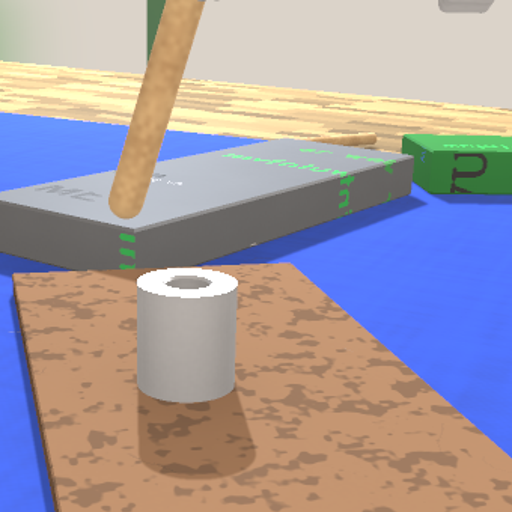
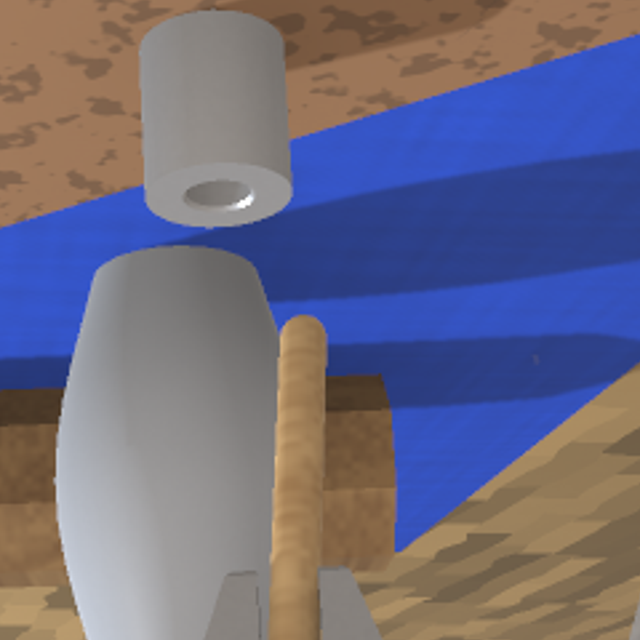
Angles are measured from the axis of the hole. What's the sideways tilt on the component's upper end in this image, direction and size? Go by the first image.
Right, 17°
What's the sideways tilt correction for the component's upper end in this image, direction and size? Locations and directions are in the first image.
Left, 17°
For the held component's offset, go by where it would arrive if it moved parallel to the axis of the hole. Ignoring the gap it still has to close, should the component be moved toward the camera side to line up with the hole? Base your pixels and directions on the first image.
No
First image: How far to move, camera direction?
5.2 mm away from the camera.
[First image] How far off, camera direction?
5.2 mm too close to the camera.
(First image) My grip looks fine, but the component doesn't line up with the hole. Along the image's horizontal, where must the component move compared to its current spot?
To the right of it.
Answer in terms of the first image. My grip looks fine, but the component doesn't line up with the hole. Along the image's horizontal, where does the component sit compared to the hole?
To the left of it.
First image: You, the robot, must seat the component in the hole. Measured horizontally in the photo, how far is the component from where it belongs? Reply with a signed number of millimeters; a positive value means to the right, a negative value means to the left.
-8.9 mm
